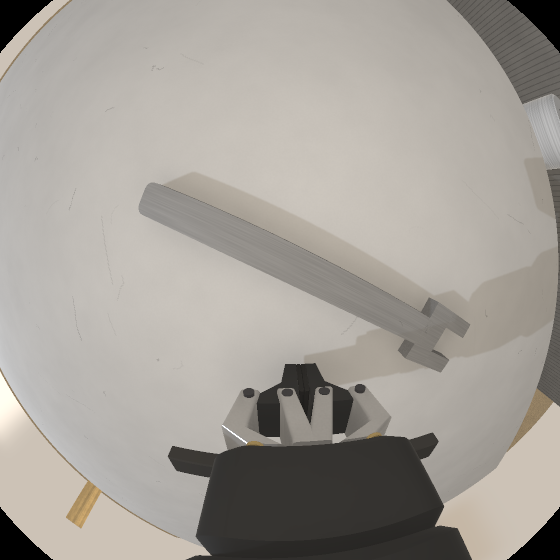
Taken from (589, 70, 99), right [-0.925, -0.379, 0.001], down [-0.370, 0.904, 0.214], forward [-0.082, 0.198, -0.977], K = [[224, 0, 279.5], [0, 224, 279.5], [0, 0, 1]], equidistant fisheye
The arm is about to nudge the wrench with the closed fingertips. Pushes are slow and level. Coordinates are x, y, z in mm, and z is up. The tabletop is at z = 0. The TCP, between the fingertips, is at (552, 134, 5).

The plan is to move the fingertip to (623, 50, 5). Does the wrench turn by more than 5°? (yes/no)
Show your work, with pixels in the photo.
The push goes from (299, 381) to (224, 162).
In the photo, it goes mostly up.
The center of mass is at (345, 290).
The push's line passes left of the center of mass.
Pushing up, left of the center of mass, turns it clockwise.
Answer: yes
